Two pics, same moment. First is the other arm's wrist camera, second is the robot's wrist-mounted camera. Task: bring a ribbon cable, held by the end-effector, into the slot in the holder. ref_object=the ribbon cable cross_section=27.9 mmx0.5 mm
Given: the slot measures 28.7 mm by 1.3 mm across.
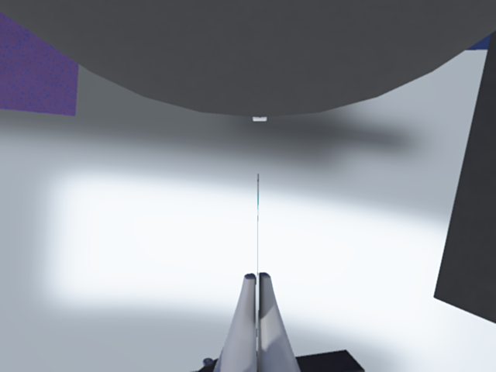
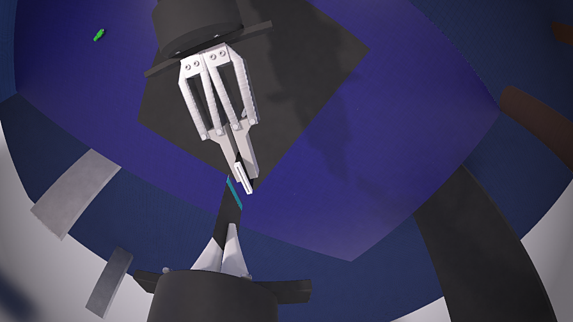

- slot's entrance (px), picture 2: x=243, y=180
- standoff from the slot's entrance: 22 mm
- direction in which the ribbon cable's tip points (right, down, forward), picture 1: [0.00, -0.99, -0.14]
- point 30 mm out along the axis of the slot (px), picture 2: x=239, y=203
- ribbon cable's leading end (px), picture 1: x=258, y=177
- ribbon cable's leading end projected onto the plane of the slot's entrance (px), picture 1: x=258, y=120
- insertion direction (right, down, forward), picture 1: [0.00, -0.99, -0.16]
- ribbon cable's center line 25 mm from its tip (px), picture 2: x=231, y=211
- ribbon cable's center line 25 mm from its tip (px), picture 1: x=257, y=240
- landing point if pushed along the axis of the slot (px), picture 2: x=239, y=173
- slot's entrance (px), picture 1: x=259, y=120
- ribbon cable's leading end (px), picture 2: x=236, y=189

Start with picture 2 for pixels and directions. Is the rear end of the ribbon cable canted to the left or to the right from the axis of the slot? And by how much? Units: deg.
left, 1°

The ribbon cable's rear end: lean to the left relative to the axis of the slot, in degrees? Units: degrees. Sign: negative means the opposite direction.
+1

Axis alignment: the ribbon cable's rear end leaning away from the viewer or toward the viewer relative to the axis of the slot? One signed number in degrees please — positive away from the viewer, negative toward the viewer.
-1

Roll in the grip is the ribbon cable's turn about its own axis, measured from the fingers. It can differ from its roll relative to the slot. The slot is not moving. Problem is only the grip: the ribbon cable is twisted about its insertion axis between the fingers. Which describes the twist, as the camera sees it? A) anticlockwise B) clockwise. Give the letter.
A

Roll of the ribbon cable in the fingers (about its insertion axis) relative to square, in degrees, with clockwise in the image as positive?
-16°

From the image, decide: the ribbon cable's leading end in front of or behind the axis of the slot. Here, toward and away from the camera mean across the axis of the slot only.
in front
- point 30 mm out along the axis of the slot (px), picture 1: x=259, y=194

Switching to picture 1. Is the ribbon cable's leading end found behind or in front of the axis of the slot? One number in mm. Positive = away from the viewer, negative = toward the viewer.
-8

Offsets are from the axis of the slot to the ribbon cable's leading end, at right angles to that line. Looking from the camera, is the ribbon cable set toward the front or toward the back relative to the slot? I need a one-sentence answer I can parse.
It is set toward the front.
